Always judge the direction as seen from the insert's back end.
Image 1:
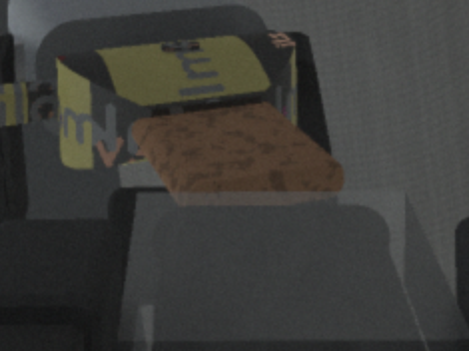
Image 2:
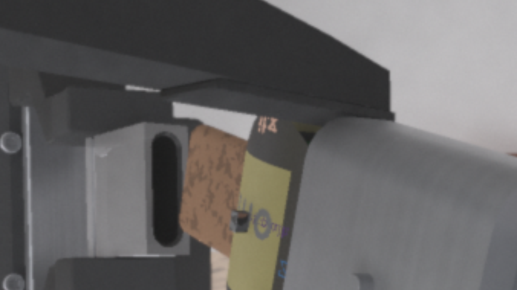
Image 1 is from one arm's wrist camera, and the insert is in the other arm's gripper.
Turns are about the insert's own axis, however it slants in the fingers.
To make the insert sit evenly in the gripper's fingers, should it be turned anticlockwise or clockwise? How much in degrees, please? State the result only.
0.4° anticlockwise
